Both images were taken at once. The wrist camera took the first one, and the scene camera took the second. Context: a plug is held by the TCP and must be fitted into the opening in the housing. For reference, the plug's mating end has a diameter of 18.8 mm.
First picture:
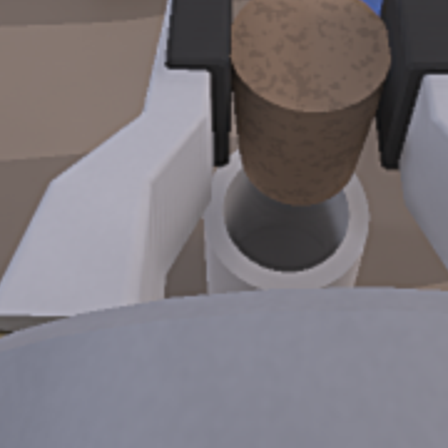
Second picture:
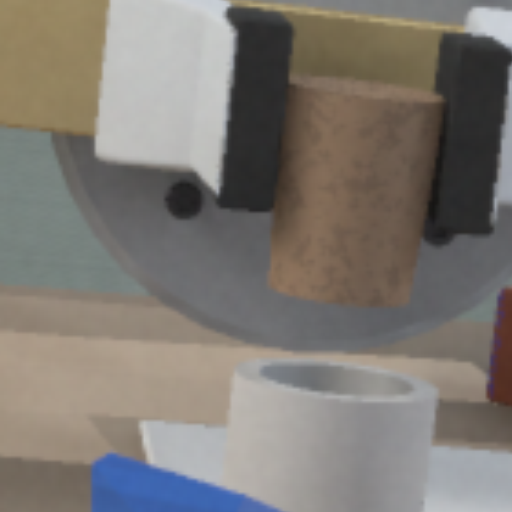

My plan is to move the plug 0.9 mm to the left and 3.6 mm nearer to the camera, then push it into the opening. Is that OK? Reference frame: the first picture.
Yes. It's already straight, so go ahead.
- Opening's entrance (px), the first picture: (286, 209)
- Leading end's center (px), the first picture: (298, 150)
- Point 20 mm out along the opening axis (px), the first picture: (292, 138)
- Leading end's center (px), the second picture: (339, 293)
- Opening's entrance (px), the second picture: (336, 379)
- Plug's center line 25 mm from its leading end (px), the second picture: (363, 88)
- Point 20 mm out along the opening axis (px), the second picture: (355, 219)
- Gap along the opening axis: 11.3 mm
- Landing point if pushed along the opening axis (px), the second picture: (328, 384)
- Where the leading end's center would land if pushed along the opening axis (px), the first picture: (294, 188)

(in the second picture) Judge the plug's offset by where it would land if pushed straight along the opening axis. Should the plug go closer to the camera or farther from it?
Farther
